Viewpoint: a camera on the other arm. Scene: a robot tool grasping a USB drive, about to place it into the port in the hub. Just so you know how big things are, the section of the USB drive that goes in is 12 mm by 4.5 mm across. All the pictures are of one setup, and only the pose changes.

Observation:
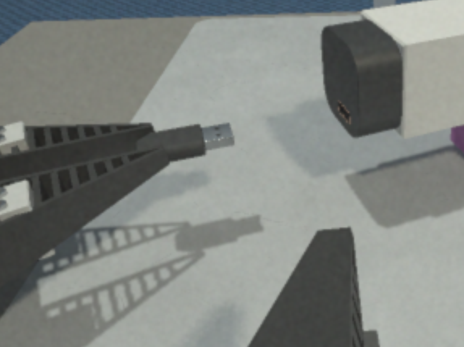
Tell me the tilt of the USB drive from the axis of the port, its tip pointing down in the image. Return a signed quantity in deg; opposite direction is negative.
2
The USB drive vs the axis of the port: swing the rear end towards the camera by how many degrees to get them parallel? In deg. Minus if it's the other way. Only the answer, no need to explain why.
4
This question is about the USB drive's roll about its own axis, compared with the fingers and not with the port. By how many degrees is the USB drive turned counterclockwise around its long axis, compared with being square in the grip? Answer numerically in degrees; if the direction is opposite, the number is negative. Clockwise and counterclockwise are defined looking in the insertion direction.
-4
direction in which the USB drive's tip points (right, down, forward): [0.94, -0.20, 0.28]

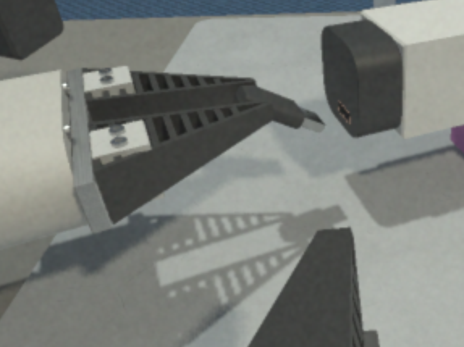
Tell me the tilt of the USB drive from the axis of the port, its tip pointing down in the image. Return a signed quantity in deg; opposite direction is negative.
28
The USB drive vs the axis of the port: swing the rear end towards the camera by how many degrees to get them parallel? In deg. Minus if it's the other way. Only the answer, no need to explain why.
-21
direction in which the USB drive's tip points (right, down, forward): [0.74, 0.26, 0.62]

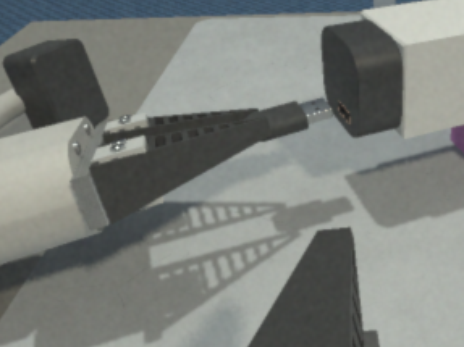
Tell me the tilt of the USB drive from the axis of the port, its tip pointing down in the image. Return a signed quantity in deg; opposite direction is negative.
-4
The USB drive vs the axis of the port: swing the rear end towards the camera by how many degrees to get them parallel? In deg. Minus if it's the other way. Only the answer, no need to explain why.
2
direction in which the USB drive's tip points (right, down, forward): [0.91, -0.29, 0.29]

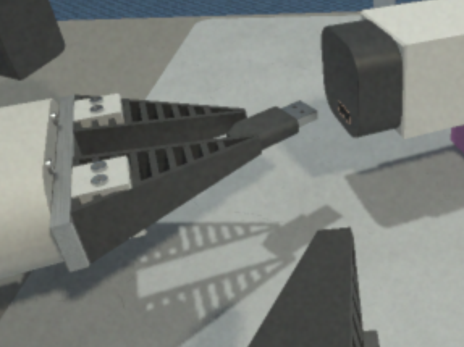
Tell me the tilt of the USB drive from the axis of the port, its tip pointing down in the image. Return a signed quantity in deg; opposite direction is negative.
-11
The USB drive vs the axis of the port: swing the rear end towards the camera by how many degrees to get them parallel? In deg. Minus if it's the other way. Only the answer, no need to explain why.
-18
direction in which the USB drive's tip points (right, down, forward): [0.70, -0.40, 0.58]

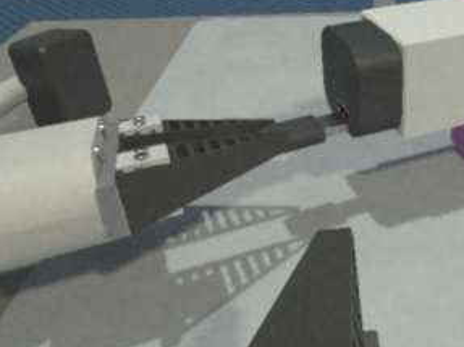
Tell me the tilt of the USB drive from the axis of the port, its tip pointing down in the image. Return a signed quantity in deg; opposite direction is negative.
-2
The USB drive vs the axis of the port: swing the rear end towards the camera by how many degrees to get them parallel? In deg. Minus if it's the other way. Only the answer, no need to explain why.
-2
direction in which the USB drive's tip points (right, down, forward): [0.89, -0.26, 0.36]

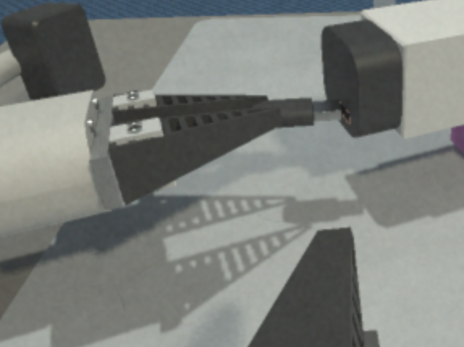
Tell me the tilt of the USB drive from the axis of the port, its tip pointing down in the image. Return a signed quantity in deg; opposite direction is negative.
9
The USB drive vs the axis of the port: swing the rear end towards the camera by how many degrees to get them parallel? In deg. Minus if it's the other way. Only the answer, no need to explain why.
14
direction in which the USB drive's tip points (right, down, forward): [0.99, -0.07, 0.11]

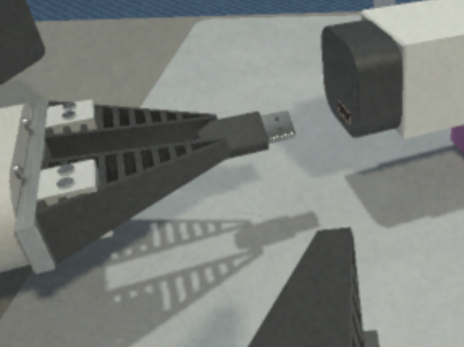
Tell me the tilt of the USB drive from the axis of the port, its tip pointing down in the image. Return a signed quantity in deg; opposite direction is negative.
0
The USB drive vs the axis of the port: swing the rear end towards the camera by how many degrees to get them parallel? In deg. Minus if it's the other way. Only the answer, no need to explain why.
0
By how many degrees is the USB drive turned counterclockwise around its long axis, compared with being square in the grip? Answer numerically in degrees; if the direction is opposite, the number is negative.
-30
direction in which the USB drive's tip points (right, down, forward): [0.91, -0.23, 0.34]

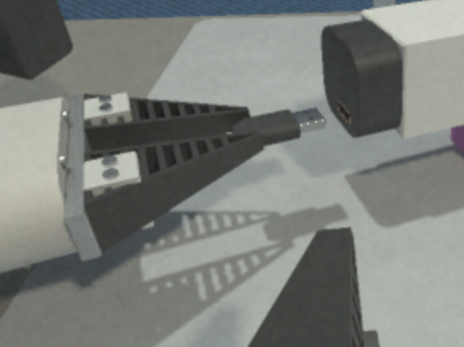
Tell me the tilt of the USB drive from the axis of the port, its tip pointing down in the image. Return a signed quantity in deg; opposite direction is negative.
0
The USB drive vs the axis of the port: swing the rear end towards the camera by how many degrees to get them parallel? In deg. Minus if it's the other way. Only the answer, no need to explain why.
0
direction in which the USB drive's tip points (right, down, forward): [0.91, -0.23, 0.34]
